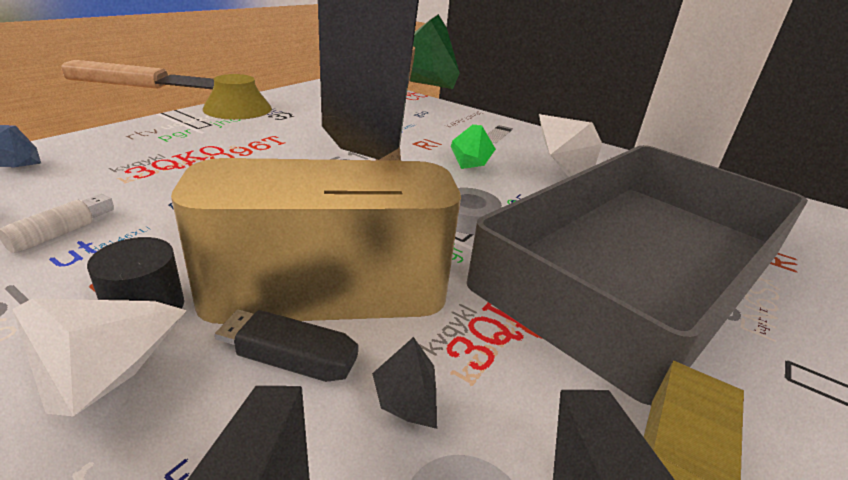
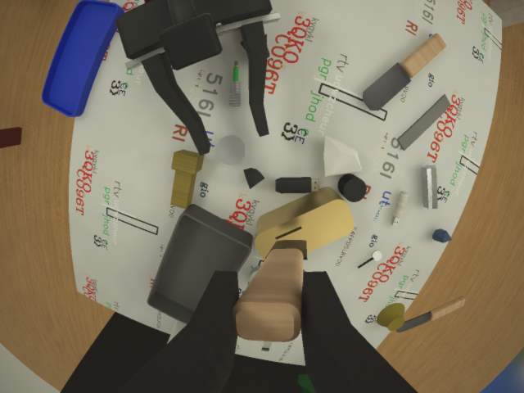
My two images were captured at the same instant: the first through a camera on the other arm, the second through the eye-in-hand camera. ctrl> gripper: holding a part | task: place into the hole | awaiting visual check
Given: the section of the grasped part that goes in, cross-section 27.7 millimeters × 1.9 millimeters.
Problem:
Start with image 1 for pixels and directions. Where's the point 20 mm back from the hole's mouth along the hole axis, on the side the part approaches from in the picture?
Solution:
(364, 140)
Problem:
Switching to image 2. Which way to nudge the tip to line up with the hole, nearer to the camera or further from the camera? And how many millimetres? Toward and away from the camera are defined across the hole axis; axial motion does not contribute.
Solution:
nearer, 1 mm
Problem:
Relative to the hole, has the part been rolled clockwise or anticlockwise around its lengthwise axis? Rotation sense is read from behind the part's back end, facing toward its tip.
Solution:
clockwise
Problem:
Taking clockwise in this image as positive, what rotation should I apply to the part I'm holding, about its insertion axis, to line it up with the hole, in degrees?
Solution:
-22°
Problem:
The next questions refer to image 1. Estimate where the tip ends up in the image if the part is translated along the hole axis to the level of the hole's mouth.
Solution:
(359, 190)
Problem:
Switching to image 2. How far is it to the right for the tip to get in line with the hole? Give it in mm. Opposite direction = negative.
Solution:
-2
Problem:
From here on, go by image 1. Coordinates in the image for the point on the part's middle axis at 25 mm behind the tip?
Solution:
(362, 93)
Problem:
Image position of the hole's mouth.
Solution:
(363, 192)
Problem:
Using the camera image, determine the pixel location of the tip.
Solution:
(359, 153)
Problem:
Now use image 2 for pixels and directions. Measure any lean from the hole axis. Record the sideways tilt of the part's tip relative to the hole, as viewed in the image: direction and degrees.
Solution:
Right, 5°
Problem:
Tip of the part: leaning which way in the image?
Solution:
Right
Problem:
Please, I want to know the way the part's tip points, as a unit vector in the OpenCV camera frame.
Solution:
[0.17, 0.01, 0.98]
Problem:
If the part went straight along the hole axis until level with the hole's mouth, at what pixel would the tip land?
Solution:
(290, 233)
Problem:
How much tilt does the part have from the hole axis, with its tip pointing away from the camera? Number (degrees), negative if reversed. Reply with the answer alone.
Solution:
+18
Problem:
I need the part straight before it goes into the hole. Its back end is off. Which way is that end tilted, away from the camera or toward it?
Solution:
Toward the camera.
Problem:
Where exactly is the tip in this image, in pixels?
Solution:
(291, 240)
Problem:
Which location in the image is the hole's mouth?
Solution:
(288, 233)
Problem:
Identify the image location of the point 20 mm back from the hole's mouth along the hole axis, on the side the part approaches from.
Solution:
(290, 242)
